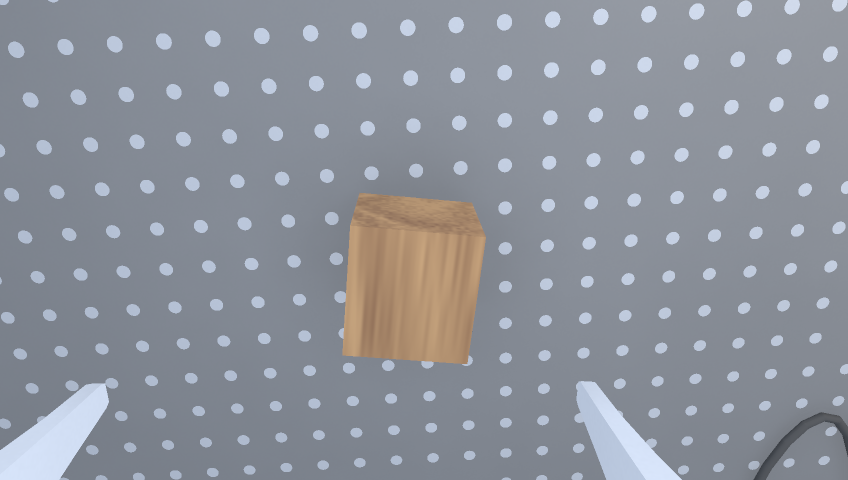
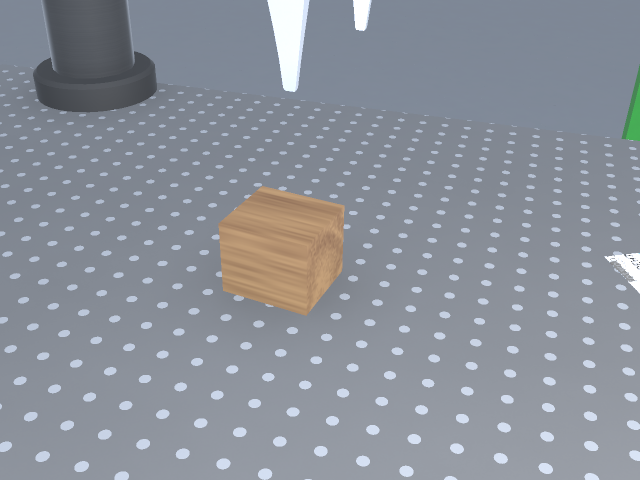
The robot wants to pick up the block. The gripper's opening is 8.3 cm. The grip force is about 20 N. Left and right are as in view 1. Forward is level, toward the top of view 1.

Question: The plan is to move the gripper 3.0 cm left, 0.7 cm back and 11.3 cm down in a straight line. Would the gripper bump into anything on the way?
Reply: Yes.
